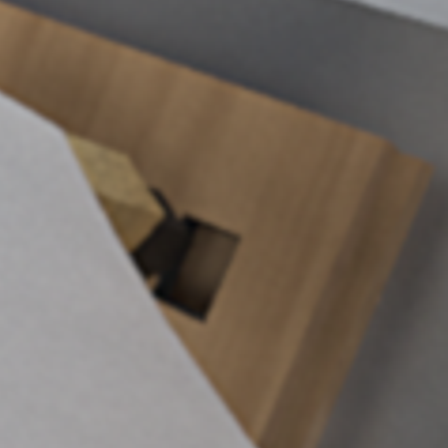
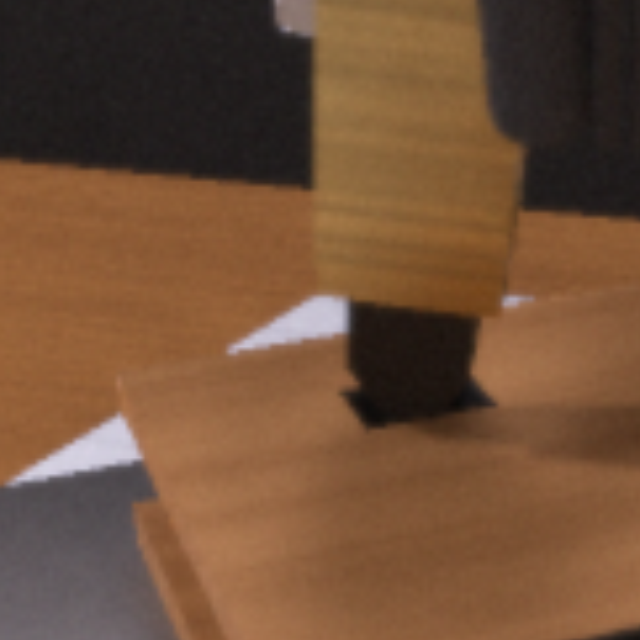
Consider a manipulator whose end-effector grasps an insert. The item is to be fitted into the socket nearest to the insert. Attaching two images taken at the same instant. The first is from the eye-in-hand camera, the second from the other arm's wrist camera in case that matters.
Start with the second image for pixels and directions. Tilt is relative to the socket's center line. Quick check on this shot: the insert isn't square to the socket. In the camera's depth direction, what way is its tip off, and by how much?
Away from the camera, 11.0°

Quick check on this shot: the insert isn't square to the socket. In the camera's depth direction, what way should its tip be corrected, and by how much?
Toward the camera, 11.0°

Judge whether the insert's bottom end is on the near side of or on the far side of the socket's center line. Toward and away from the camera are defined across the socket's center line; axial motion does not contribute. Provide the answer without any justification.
near side

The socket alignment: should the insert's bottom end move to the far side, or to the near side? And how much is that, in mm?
2.5 mm to the far side

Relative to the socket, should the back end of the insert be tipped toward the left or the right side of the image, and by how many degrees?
Toward the left side, 5.1 degrees

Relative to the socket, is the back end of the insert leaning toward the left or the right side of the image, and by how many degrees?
Toward the right side, 5.1 degrees

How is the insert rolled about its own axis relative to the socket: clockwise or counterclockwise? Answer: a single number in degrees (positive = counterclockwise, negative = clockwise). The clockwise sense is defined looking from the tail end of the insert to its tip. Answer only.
-26.9

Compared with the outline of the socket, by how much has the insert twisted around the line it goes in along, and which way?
Clockwise, 26.9°.
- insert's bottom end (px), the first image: (177, 247)
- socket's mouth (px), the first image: (194, 267)
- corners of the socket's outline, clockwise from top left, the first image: (185, 216), (236, 238), (203, 319), (153, 295)
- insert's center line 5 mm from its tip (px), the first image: (145, 238)
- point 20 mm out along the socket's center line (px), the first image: (91, 239)
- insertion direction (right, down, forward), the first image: [0.60, 0.19, 0.78]
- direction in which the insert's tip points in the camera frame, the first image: [0.74, 0.22, 0.63]
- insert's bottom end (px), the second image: (410, 407)
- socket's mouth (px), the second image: (417, 398)
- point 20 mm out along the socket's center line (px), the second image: (401, 117)
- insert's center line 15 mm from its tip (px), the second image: (420, 216)
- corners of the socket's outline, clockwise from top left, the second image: (345, 391), (461, 370), (490, 404), (370, 427)
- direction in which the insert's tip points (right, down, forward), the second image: [-0.11, 0.80, 0.59]
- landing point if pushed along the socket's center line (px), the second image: (411, 414)
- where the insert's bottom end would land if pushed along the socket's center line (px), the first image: (180, 248)

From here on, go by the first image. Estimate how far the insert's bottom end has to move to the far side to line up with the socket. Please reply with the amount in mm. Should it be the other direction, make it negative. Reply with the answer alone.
-2.1

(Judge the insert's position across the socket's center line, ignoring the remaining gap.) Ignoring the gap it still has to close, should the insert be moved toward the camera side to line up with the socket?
Yes
